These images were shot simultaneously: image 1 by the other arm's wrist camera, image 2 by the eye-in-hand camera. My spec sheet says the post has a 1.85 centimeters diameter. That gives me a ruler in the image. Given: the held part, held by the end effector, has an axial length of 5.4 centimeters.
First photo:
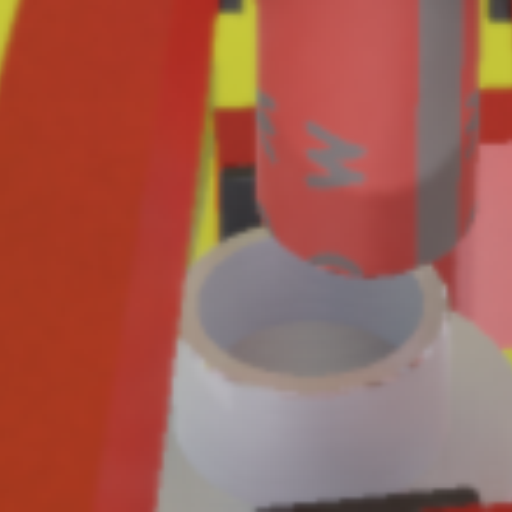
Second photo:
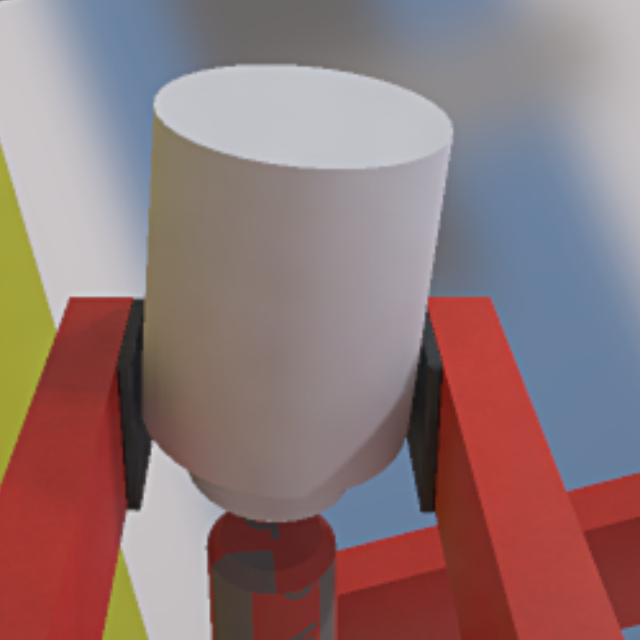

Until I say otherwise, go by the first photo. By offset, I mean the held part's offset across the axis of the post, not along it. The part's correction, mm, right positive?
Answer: 4.8 mm
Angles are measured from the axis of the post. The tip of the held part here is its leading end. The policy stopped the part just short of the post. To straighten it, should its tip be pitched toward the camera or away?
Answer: Its tip should be pitched toward the camera.
